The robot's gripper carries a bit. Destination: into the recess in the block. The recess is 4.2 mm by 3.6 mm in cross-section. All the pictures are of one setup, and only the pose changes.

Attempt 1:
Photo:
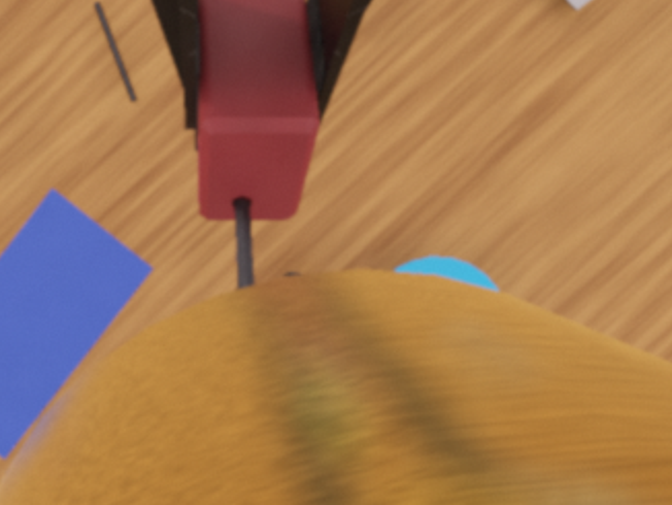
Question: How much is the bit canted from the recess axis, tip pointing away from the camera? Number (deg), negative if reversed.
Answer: 0
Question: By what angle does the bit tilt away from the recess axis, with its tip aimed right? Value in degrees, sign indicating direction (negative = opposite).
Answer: 0
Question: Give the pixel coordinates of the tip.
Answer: [242, 203]

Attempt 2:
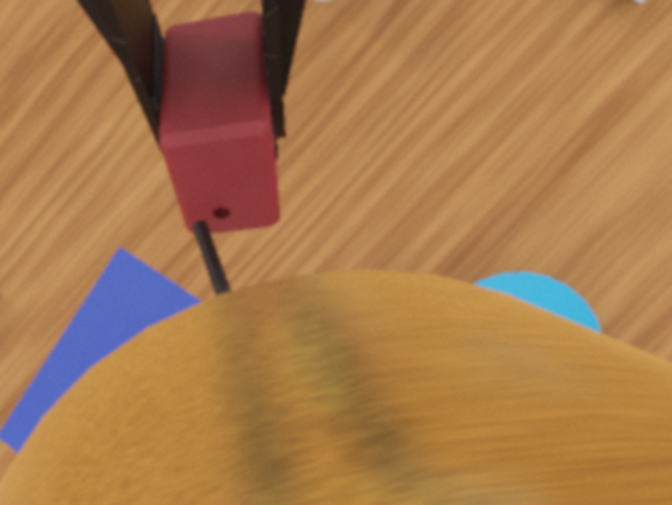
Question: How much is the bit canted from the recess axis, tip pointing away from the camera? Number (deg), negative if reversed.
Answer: 7
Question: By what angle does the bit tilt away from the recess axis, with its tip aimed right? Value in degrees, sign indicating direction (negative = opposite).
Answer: -14
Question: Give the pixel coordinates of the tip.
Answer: [199, 225]
